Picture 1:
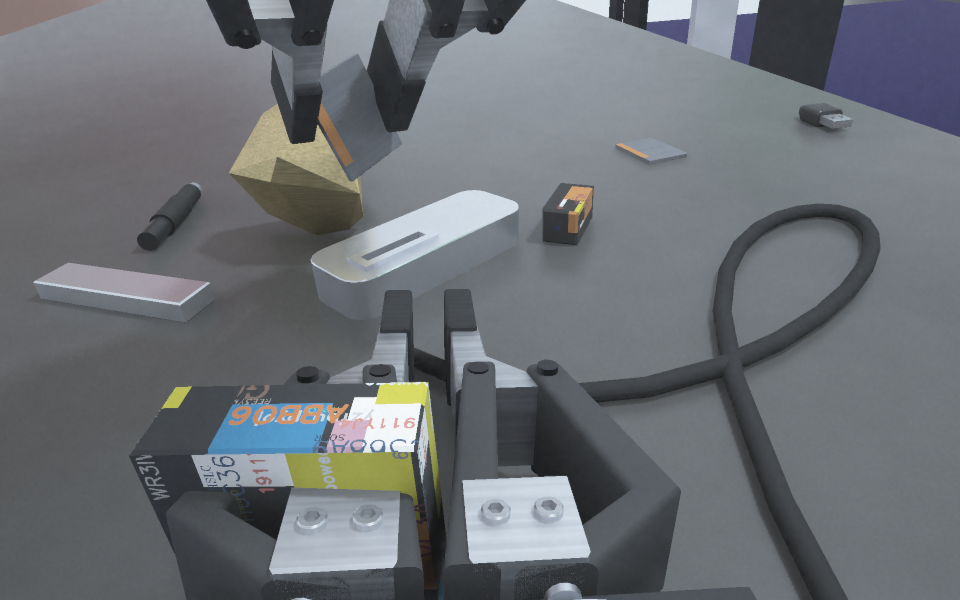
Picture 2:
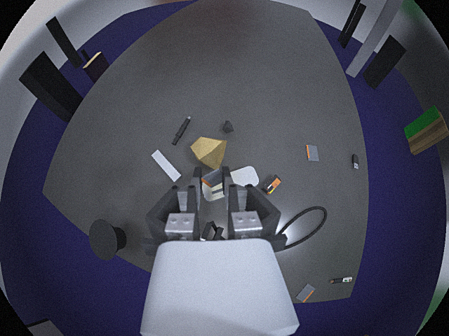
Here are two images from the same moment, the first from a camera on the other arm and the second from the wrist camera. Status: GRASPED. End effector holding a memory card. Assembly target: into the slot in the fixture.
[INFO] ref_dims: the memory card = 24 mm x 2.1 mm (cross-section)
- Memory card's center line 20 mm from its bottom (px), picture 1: (347, 106)
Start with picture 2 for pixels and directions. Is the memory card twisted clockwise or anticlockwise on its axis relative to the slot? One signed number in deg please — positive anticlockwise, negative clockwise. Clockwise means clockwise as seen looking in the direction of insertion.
4
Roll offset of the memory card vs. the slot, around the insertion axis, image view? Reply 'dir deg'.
ccw 4
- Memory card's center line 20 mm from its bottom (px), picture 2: (213, 177)
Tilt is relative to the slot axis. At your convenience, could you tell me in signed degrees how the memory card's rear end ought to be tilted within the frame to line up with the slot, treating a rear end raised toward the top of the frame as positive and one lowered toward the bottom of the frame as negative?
-6°
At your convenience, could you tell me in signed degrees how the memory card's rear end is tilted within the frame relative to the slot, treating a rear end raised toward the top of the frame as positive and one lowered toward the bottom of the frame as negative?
+6°
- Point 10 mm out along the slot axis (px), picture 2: (220, 188)
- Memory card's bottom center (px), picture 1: (376, 162)
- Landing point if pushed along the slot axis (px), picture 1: (387, 242)
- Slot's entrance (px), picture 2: (220, 190)
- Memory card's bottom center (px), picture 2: (219, 183)
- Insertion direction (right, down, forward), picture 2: [0.00, 0.31, 0.95]
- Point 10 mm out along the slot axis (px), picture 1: (390, 219)
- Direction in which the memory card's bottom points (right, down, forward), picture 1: [0.38, 0.77, 0.52]
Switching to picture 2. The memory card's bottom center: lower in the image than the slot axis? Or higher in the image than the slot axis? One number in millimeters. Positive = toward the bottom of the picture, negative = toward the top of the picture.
-3.4
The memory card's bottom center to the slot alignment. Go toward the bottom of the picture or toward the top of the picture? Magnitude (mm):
Down, 3.4 mm
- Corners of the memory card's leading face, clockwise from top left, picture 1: (349, 181), (398, 144), (402, 143), (353, 181)
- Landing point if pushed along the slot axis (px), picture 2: (219, 187)
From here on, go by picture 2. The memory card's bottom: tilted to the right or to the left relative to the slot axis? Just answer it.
Right
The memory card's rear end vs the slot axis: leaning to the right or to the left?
Left
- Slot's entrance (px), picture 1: (394, 245)
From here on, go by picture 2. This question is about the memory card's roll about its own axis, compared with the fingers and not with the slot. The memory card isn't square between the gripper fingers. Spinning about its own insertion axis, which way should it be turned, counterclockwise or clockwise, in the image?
clockwise
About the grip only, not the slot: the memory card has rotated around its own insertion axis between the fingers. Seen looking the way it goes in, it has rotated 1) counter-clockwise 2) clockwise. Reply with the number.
1
